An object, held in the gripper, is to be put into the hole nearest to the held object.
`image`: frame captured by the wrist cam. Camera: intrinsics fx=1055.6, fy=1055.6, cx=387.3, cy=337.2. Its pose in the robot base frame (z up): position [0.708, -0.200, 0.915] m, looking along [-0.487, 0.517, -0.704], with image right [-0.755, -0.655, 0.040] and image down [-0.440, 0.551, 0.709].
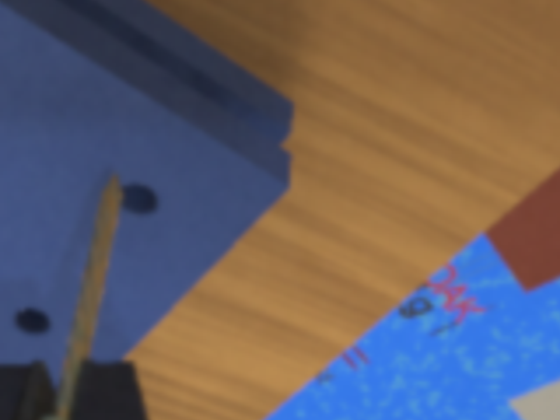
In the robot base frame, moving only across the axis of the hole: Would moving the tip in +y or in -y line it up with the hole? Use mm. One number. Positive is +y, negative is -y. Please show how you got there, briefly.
Move right ≈ 3.1 mm, along [-0.93, -0.37, 0.00]
Move away from the camera ≈ 8.9 mm, along [-0.37, 0.93, 0.00]
y: 3.1 × -0.37 + 8.9 × 0.93 = 7.1 mm
Answer: 7.1
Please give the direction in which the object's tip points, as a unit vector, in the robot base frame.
[0.06, -0.13, -0.99]
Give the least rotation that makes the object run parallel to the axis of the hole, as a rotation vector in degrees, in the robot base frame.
[8, 4, 0]
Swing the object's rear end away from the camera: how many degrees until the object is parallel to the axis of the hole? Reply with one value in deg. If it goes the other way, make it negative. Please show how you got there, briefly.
If it were straight, the object would be seen about 38° from end-on
It's seen about 46° from end-on
Its rear end leans 46 - 38 = 8° away from the camera, so its tip points towards the camera
Answer: -8
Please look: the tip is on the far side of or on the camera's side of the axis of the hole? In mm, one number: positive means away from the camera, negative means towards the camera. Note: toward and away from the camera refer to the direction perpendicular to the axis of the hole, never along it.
-8.9
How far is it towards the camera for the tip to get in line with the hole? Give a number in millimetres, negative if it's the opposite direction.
-8.9
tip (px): [116, 173]
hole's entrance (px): [137, 200]
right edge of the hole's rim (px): [156, 205]
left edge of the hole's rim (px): [117, 196]
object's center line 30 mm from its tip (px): [70, 386]
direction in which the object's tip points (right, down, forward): [0.00, -0.80, 0.60]
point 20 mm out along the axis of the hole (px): [115, 308]
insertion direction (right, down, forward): [-0.04, -0.71, 0.70]
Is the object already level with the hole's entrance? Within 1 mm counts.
no
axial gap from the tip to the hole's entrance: 7.0 mm
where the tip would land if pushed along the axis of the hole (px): [124, 138]
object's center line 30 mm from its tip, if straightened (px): [72, 359]
